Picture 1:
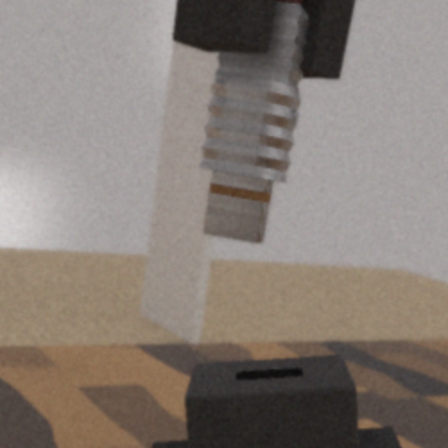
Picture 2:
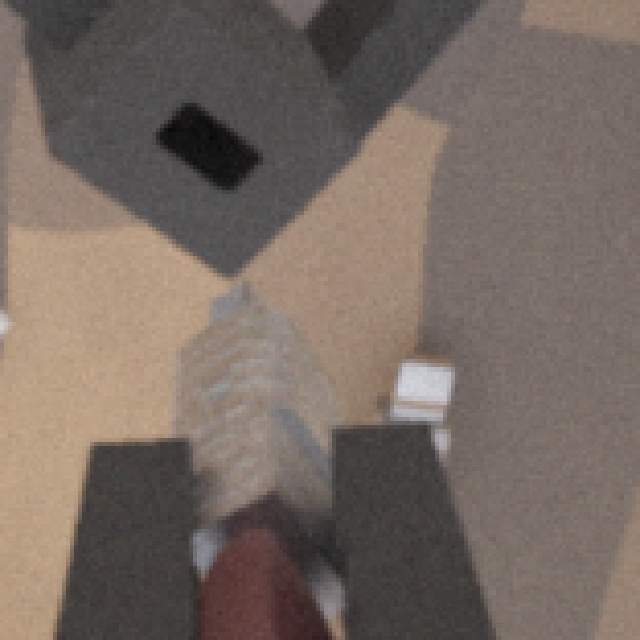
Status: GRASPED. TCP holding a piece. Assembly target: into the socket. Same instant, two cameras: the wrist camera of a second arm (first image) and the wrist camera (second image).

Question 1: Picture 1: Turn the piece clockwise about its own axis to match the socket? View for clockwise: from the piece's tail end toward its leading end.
no

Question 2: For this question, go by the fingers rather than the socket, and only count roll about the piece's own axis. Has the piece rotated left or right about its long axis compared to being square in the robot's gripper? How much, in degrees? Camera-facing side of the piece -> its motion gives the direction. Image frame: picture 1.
right, 29 deg

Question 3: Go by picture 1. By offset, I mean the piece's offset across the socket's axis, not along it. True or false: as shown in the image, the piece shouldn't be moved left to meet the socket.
True

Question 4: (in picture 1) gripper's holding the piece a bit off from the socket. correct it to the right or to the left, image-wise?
to the right

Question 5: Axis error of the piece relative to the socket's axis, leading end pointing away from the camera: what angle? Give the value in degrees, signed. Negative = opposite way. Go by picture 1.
-1

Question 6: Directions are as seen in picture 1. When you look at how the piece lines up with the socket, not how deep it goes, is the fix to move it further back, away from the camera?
No

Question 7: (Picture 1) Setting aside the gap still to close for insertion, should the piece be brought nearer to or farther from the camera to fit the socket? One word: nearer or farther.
nearer

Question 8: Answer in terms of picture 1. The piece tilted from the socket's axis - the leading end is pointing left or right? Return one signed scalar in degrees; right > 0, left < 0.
-13

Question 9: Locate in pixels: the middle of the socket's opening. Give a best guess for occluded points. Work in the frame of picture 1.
(269, 374)

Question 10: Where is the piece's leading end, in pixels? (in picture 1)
(233, 238)

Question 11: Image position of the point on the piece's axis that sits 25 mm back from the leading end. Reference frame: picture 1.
(261, 65)

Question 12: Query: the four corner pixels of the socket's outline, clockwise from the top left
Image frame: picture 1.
(236, 371), (301, 367), (303, 376), (235, 380)

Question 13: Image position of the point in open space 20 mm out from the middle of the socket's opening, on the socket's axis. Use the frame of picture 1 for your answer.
(260, 236)

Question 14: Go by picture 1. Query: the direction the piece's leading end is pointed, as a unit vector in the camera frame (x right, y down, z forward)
[-0.17, 0.98, 0.13]

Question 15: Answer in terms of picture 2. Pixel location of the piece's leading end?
(254, 329)

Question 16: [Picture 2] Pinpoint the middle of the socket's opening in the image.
(209, 148)

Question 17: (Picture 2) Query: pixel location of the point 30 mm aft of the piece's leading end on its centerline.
(267, 544)

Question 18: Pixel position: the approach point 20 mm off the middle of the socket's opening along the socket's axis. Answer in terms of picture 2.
(257, 270)

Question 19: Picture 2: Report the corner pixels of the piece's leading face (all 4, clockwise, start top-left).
(208, 302), (247, 279), (300, 356), (261, 378)

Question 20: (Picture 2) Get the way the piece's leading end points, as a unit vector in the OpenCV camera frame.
[-0.04, -0.33, 0.94]

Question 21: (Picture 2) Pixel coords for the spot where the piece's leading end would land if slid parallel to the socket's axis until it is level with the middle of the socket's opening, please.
(208, 205)

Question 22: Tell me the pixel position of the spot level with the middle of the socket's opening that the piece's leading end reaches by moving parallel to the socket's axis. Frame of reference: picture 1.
(242, 368)

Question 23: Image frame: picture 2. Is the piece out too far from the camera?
Yes

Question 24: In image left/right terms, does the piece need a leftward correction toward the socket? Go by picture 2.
No

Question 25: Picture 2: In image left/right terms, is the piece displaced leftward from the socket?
Yes

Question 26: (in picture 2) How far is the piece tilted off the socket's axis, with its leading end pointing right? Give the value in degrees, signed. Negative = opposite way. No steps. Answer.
+8

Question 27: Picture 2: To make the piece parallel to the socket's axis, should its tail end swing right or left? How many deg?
right, 8 deg
